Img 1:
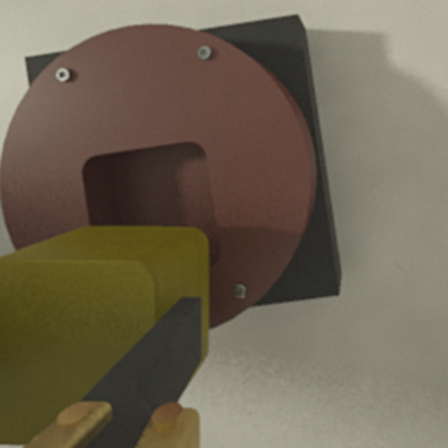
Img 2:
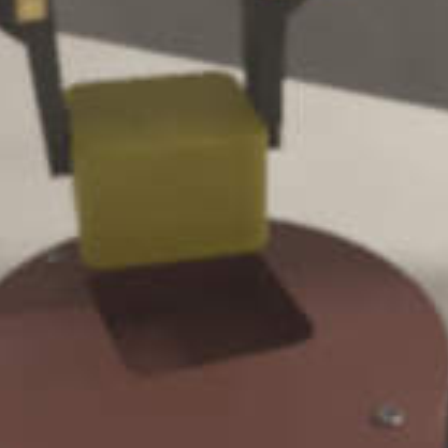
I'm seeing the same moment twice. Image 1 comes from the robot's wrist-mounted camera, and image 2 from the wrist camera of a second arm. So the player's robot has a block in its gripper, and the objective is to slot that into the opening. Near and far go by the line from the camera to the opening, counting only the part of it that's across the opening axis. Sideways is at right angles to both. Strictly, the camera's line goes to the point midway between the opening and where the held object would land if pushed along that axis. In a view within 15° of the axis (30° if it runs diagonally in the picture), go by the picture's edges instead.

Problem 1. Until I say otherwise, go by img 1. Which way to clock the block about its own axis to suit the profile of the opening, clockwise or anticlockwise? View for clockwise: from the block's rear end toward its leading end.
Anticlockwise

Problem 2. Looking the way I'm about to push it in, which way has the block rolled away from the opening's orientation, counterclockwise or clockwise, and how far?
Clockwise, 8°.

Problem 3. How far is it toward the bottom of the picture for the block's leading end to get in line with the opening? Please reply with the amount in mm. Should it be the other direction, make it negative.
-25

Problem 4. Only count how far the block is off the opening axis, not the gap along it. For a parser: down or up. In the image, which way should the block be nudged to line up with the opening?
up

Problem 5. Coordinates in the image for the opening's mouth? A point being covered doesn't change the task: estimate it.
(150, 211)

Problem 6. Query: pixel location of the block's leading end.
(140, 295)

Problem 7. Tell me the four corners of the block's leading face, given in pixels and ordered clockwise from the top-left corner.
(74, 226), (207, 228), (208, 364), (74, 362)

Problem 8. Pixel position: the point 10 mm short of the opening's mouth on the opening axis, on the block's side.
(134, 218)

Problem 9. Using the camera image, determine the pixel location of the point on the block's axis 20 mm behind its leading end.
(100, 326)

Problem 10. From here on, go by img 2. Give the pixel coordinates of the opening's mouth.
(196, 305)

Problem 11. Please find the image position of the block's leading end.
(165, 216)

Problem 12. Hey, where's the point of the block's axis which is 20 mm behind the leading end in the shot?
(162, 152)

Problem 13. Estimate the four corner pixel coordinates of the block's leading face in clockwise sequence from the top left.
(72, 186), (231, 170), (269, 250), (86, 271)

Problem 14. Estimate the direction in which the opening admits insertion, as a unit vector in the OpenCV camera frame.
[0.02, 0.90, 0.43]

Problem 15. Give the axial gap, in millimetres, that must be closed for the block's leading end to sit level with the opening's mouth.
13 mm

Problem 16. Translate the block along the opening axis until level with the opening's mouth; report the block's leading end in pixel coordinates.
(166, 255)

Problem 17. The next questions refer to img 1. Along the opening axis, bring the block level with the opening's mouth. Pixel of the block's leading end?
(160, 280)
